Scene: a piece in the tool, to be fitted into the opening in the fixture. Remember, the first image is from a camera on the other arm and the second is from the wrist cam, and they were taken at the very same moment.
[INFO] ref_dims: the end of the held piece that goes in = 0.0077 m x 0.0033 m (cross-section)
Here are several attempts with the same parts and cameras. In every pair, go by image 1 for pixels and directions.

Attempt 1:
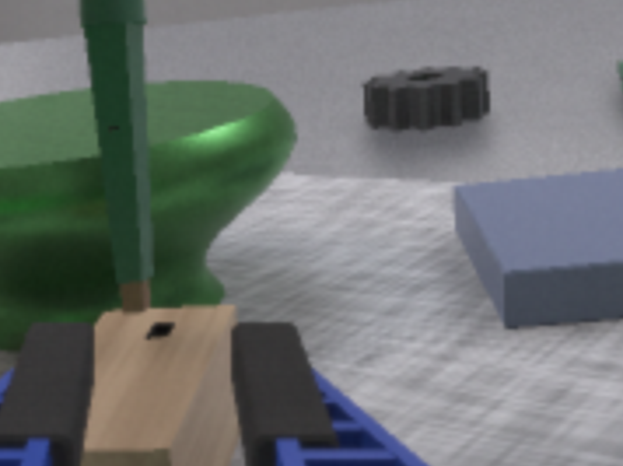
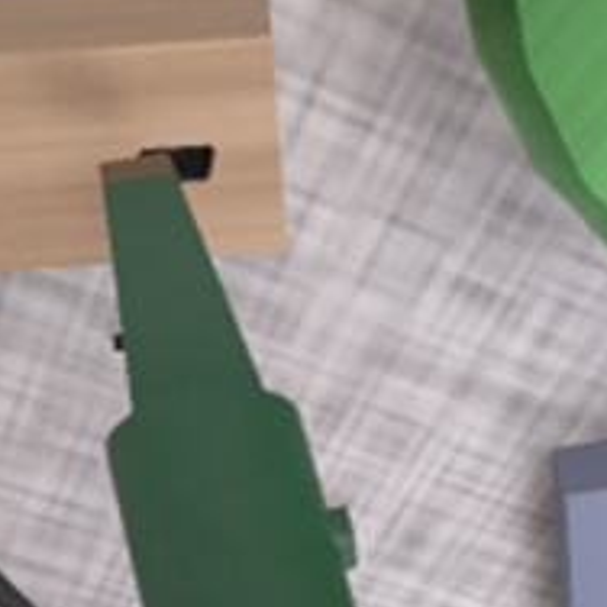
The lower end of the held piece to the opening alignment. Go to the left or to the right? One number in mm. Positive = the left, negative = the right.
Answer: -3
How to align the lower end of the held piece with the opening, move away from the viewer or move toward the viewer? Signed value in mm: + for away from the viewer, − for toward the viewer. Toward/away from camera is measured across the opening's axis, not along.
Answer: 4
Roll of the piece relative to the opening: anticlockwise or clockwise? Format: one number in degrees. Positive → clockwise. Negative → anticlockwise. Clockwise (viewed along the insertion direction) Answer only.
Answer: -0.3
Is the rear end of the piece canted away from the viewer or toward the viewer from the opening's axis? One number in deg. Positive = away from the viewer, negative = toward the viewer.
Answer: 8.4

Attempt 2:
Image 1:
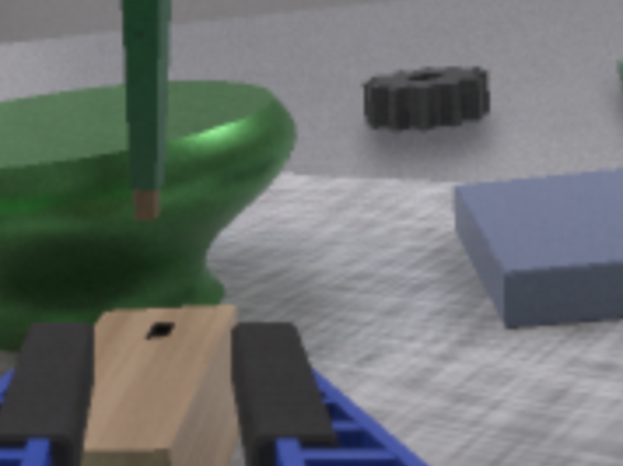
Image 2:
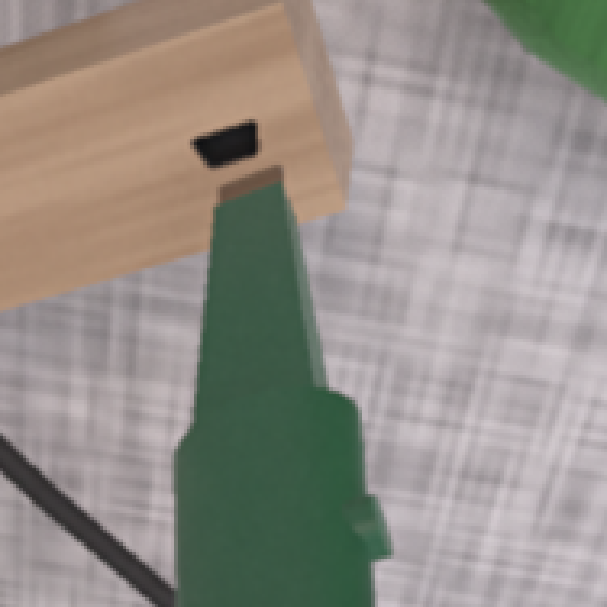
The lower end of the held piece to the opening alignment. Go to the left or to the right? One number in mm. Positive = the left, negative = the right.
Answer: 0
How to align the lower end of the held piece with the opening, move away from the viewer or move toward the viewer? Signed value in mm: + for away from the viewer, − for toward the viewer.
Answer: -6
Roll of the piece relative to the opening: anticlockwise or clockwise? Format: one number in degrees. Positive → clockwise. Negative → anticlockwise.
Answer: -1.8
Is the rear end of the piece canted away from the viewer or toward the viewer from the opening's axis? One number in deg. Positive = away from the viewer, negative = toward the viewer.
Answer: 3.0

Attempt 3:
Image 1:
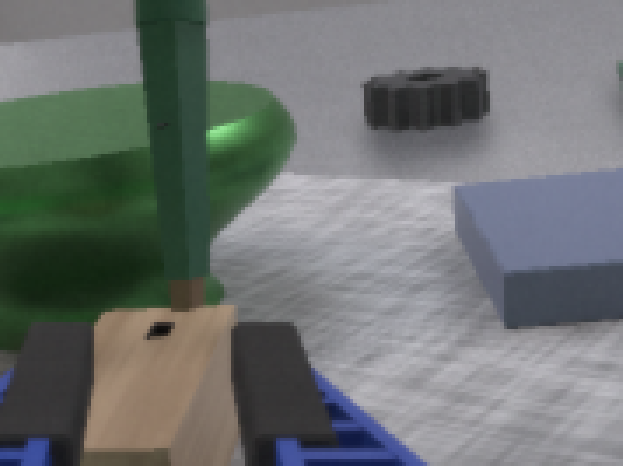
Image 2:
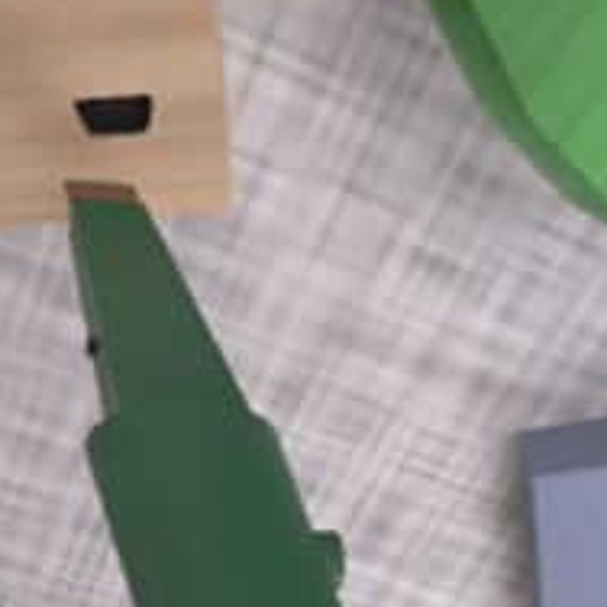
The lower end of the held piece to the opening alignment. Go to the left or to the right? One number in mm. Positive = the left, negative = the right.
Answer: 5
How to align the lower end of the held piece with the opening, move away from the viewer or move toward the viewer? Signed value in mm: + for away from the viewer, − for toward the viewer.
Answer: 4
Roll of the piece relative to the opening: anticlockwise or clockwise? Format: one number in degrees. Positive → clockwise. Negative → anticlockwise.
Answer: 14.1
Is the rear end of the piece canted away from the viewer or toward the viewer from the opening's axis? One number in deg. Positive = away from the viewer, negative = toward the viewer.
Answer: 11.5
